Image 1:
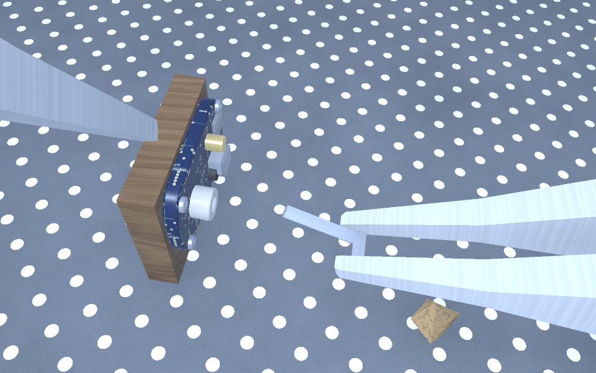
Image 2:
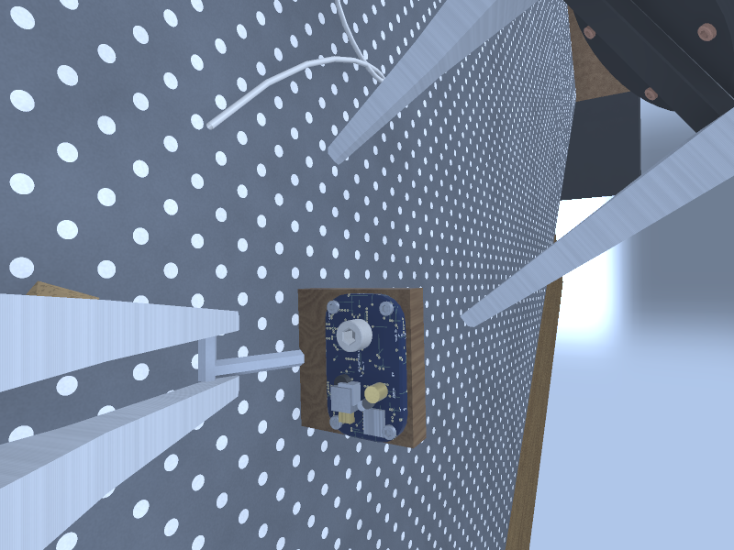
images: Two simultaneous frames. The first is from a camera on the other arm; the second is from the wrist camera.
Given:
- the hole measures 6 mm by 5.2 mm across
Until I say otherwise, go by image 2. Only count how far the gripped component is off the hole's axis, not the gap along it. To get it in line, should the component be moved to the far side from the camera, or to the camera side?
To the camera side, 3.4 mm.

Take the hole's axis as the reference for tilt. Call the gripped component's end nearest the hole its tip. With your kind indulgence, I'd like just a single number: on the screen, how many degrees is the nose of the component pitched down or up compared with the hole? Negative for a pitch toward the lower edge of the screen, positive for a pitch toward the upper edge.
-6.5°

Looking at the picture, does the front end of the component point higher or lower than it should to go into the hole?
lower

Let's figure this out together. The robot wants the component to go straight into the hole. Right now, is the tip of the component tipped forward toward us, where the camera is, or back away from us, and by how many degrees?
Forward toward us, 18.2 degrees.

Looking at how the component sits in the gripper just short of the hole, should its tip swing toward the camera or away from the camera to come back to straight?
Its tip should swing 18.2° away from the camera.

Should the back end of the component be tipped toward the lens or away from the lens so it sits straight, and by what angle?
Toward the lens, 18.2°

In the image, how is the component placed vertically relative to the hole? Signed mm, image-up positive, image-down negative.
-2.9 mm
